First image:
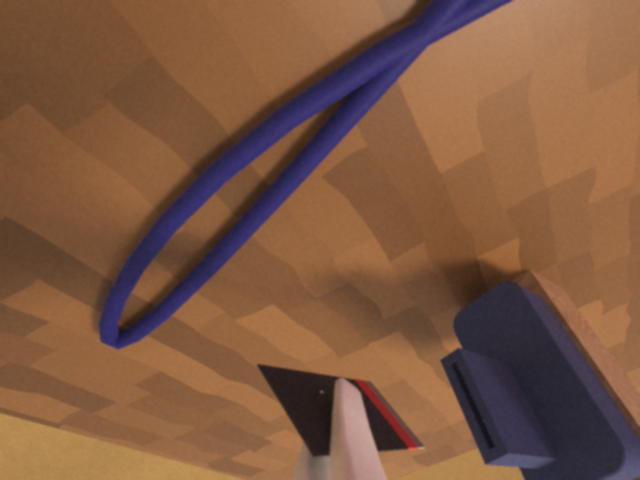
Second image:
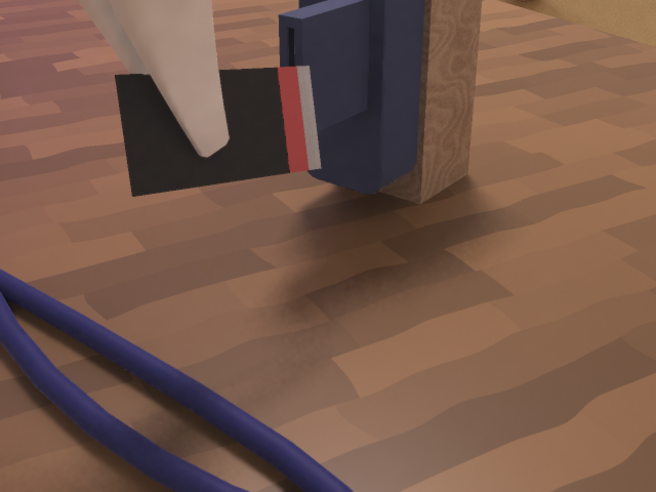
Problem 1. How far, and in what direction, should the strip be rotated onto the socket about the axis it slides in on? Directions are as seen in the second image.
19 degrees clockwise
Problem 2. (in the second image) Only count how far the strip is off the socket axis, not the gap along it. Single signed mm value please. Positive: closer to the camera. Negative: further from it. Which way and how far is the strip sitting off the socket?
14
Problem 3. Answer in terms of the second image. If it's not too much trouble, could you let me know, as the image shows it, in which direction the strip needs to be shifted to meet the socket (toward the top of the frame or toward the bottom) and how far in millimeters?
Toward the top of the frame, 11 mm
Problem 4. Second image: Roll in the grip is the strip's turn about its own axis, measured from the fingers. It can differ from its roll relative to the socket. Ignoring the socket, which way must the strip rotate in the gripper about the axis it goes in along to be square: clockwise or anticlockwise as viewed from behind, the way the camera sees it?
clockwise
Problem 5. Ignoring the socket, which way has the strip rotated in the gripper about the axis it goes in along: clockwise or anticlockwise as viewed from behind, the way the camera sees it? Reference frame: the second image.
anticlockwise
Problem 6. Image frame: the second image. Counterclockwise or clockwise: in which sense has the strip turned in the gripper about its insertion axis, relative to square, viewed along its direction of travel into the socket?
Counterclockwise
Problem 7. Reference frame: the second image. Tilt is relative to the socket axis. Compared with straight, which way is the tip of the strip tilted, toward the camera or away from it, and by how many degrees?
Toward the camera, 5°
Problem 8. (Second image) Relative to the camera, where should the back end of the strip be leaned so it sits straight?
Toward the camera
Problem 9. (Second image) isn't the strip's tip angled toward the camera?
yes
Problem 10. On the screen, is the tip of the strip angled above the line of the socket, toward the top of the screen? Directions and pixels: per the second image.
No
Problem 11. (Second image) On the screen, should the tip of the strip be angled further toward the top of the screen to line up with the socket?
Yes
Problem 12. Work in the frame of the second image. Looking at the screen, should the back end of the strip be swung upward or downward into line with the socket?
downward
